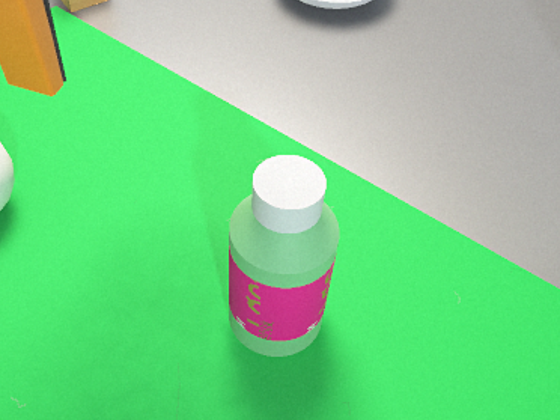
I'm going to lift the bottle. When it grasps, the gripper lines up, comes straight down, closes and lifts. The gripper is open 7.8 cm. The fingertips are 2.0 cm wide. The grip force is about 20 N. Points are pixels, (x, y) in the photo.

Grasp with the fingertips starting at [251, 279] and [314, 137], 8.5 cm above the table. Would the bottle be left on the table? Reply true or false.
false
